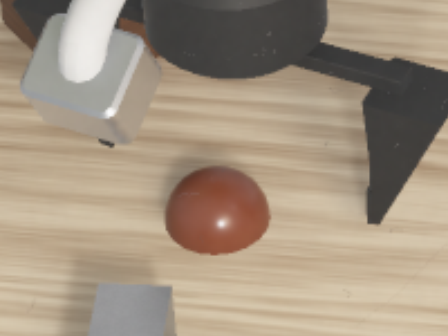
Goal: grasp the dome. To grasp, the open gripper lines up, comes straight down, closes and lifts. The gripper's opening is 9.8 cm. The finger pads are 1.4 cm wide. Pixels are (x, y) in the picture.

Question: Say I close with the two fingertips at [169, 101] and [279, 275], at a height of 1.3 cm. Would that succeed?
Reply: No.
